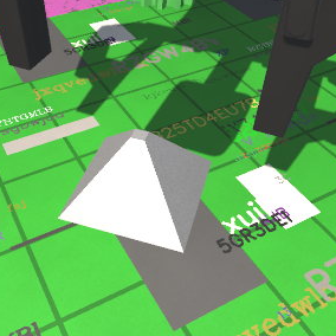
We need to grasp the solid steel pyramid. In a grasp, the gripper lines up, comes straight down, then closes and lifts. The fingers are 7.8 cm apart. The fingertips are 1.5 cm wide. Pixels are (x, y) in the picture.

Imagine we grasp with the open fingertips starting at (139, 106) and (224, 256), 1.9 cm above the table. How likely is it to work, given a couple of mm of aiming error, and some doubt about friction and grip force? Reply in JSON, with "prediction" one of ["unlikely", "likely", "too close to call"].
{"prediction": "unlikely"}
